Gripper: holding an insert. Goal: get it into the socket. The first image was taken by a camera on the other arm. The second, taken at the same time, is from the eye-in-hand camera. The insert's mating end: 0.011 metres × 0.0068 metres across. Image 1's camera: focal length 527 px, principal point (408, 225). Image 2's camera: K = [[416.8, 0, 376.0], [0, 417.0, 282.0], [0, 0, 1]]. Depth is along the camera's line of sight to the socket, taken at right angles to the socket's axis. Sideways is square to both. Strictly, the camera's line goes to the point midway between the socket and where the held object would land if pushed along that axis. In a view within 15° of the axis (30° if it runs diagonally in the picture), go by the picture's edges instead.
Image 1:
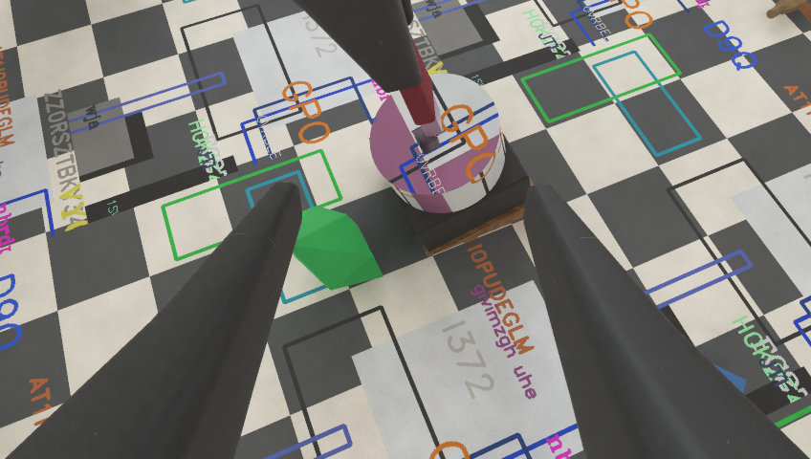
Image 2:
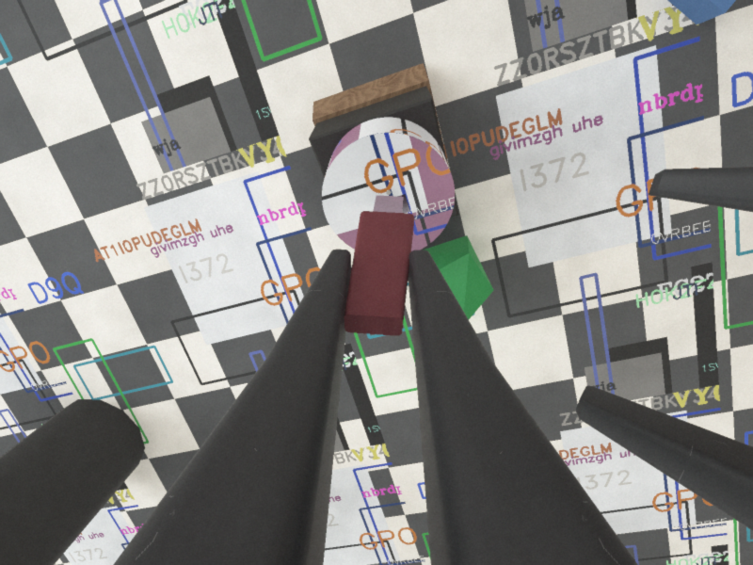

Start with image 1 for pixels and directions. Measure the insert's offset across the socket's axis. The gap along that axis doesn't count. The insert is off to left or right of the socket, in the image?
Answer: Right
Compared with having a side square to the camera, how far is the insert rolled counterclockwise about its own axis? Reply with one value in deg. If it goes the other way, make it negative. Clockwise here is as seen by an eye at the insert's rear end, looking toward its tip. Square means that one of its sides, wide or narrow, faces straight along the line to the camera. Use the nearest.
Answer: -16
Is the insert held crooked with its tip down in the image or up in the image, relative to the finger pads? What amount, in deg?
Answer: 4° down
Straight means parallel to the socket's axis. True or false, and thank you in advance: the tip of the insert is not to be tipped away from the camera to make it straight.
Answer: False
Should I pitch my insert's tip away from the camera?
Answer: Yes.
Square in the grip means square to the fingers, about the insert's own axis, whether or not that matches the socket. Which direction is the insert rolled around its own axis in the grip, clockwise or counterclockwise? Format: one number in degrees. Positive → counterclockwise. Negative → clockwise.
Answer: -1
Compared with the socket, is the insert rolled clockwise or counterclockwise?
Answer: clockwise
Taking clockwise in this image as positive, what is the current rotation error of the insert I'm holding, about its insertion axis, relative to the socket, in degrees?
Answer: +19°
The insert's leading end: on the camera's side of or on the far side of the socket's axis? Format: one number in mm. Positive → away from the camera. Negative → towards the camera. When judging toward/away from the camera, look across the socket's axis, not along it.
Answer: +0.4
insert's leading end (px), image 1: (433, 124)
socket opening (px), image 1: (426, 138)
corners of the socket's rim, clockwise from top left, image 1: (411, 131), (429, 122), (441, 145), (423, 154)
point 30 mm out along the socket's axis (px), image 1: (408, 103)
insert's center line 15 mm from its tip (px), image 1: (424, 104)
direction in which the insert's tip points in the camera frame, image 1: [0.28, 0.35, 0.89]
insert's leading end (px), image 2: (389, 203)
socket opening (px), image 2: (393, 207)
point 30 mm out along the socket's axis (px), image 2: (395, 241)
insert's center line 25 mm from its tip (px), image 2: (385, 232)
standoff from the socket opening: 6.9 mm
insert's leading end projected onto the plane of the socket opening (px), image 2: (389, 196)
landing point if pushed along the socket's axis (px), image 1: (437, 131)
